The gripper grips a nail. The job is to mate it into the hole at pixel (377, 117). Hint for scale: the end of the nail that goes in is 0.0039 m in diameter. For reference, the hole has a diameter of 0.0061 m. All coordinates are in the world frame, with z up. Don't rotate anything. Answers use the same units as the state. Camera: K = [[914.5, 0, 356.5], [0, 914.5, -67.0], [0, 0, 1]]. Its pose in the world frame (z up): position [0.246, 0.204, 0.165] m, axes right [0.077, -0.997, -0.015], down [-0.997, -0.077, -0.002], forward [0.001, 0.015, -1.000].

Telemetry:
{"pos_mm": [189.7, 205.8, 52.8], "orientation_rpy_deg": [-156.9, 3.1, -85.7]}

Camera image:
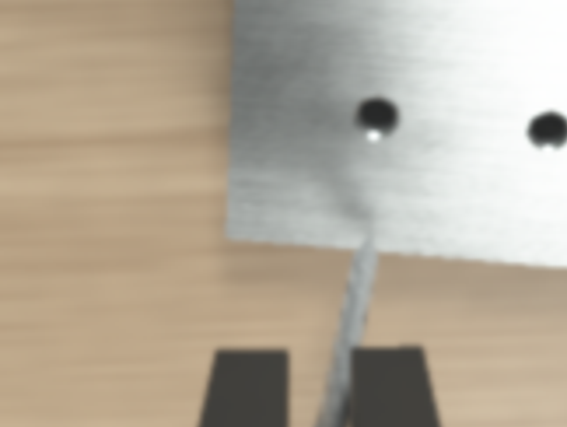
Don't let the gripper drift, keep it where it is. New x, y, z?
[189.7, 205.8, 52.8]

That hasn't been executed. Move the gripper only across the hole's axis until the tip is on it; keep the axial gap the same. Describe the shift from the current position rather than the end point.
[19.4, 0.5, 5.7]
